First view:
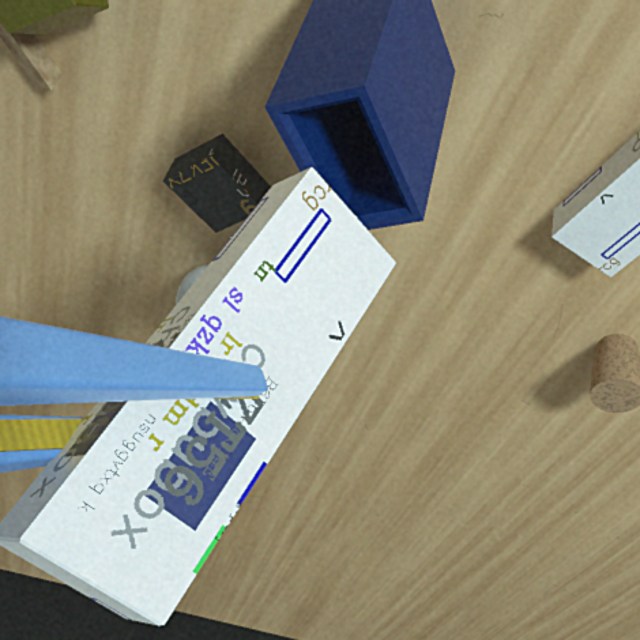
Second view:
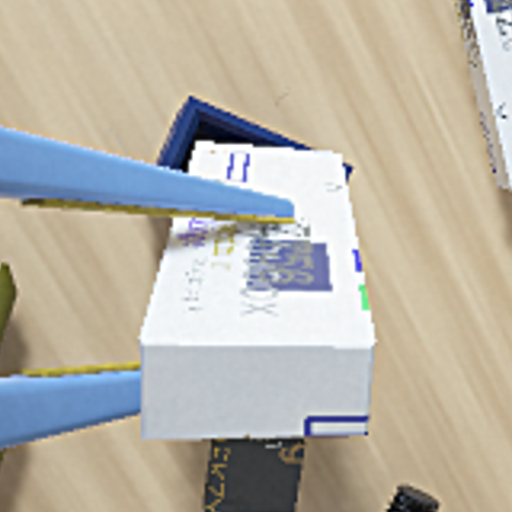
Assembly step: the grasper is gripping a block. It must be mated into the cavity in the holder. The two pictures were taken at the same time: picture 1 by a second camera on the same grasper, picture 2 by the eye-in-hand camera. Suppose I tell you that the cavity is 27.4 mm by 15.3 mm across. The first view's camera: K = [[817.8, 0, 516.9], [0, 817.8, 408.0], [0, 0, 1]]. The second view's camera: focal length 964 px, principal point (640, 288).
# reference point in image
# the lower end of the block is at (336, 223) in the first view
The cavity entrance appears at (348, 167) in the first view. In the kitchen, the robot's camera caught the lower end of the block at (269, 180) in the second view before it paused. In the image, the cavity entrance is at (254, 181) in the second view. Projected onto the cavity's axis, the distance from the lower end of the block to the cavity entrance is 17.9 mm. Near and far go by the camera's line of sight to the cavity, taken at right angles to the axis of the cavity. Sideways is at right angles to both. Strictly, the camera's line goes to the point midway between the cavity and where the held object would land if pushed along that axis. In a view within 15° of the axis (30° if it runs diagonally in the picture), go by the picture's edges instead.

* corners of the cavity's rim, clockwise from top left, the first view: (287, 118), (355, 104), (404, 211), (342, 222)
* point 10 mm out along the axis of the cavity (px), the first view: (339, 196)
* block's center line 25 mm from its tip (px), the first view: (272, 312)
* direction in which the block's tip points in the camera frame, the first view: [0.37, -0.78, 0.51]
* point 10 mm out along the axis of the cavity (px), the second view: (259, 182)
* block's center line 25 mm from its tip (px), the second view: (267, 225)
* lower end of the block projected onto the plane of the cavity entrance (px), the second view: (258, 178)
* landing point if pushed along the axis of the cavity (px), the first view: (353, 168)
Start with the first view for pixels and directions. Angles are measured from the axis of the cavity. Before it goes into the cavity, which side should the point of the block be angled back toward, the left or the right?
It should be angled back toward the left.
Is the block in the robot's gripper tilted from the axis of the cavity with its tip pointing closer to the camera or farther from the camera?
closer
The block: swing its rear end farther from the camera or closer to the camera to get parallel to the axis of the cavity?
closer
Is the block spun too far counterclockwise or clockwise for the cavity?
Counterclockwise
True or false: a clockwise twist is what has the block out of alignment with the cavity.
False
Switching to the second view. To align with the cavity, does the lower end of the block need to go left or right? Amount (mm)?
1 mm left
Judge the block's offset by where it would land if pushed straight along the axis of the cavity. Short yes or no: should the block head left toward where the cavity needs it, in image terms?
Yes
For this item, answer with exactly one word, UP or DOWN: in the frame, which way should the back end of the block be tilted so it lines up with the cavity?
UP
